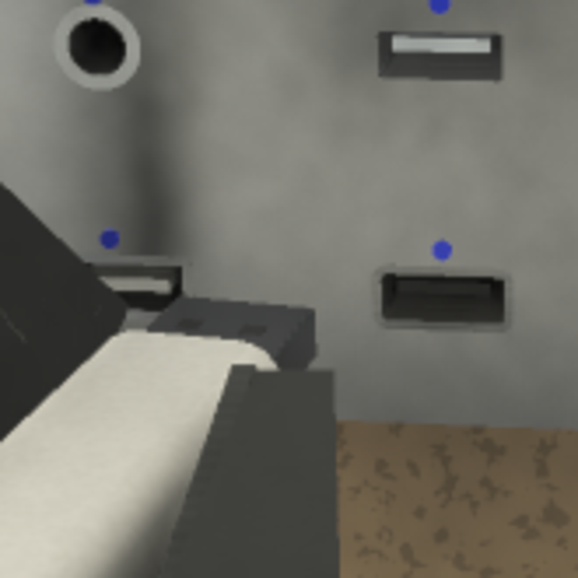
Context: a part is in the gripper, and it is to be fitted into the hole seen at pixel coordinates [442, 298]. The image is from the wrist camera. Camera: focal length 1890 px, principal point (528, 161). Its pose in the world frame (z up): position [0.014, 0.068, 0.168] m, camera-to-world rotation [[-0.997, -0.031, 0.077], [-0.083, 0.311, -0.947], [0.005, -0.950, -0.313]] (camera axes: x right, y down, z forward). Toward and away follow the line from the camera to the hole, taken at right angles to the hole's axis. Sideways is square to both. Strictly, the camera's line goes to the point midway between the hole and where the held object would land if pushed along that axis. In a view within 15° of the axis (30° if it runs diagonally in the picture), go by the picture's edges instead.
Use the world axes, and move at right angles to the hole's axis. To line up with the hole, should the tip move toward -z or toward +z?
-z

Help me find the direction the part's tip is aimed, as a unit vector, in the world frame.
[-0.13, -0.99, 0.00]

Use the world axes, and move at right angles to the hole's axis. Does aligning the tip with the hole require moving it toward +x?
no

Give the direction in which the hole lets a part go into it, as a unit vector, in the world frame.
[0.00, -1.00, 0.00]

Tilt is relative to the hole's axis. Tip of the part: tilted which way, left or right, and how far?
7° to the right

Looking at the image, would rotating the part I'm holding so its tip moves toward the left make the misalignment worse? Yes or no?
No

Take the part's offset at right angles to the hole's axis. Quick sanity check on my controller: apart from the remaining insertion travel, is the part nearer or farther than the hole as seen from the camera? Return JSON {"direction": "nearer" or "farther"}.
{"direction": "nearer"}

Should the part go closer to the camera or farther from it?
Farther

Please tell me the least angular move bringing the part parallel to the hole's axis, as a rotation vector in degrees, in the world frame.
[0, 0, 7]

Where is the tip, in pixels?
(247, 325)

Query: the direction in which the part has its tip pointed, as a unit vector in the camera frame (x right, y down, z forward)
[0.21, -0.30, 0.93]

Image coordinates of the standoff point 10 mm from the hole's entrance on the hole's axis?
(429, 338)

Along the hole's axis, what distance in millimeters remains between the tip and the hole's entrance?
35 mm
